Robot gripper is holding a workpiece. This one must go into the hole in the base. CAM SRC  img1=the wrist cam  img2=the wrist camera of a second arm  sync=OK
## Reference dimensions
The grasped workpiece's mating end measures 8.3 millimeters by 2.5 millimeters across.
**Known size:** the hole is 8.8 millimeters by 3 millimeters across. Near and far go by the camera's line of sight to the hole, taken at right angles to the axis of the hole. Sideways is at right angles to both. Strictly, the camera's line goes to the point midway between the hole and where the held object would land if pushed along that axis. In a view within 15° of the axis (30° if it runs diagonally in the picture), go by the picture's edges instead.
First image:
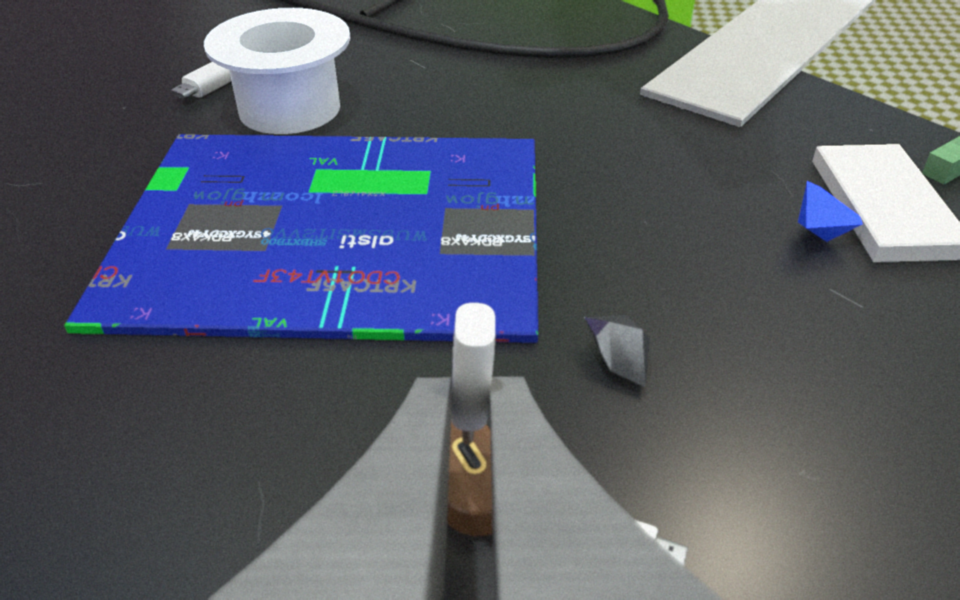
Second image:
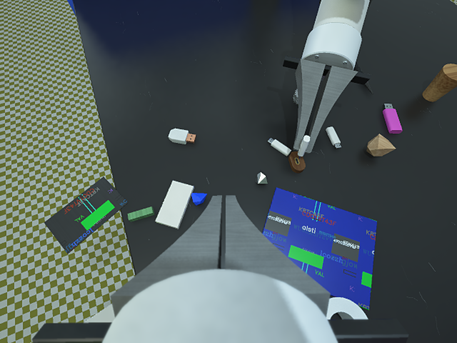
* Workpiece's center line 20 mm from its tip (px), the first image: (471, 373)
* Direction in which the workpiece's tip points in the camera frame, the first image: [-0.05, 0.66, 0.75]
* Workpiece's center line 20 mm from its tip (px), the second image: (303, 146)
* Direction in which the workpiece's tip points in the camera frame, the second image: [0.01, 0.55, 0.83]
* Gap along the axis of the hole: 10 mm
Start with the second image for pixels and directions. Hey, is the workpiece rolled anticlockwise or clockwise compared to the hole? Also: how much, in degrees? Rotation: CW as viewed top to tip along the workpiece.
Clockwise, 27°
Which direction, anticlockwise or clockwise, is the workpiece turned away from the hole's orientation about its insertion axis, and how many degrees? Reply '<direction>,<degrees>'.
clockwise,27
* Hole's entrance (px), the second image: (297, 161)
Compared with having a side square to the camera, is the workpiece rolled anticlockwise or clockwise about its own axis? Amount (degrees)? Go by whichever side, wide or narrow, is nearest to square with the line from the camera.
Hard to tell from this view: somewhere between 14° clockwise and 32° anticlockwise. A closer look or another angle would help.
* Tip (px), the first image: (467, 429)
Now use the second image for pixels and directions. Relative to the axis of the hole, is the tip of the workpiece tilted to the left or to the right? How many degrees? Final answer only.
Right, 5°
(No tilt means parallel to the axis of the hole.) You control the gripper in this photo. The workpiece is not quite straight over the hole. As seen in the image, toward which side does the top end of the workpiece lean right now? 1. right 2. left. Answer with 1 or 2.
2
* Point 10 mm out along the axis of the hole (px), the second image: (299, 157)
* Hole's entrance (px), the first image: (469, 455)
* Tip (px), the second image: (299, 156)
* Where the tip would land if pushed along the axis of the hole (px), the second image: (297, 160)
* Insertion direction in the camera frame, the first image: [0.01, 0.75, 0.66]
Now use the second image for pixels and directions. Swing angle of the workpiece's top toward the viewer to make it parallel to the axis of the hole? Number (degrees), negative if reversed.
6
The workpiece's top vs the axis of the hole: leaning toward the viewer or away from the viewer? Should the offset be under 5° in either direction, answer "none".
Away
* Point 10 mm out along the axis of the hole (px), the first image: (468, 426)
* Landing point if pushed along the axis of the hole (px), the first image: (468, 458)
